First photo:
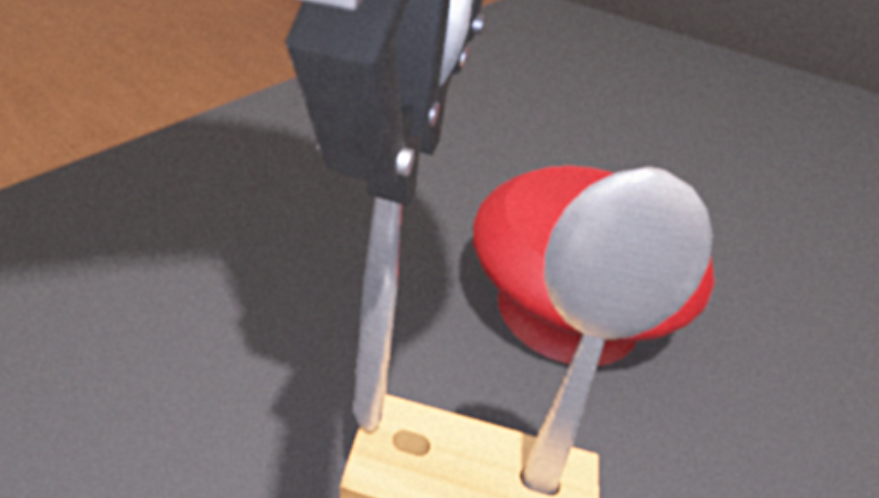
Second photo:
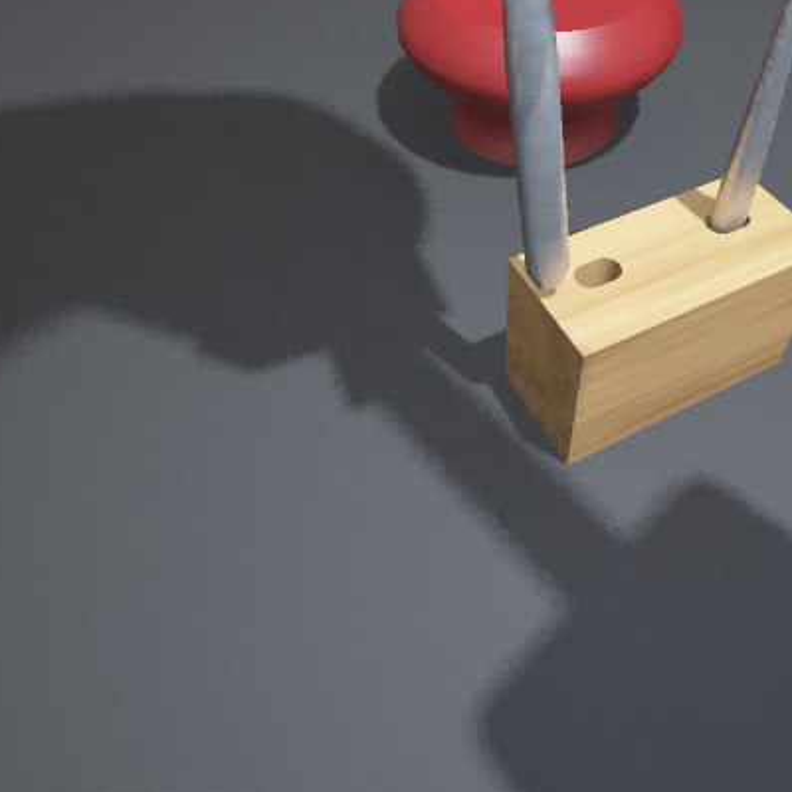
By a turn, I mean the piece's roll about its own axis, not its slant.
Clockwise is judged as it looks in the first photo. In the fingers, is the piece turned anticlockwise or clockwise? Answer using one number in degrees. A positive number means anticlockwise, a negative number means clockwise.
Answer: -12
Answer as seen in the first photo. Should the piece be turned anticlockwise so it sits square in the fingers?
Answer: Yes
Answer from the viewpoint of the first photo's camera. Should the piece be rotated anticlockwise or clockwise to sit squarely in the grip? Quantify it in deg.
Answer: Anticlockwise, 12°
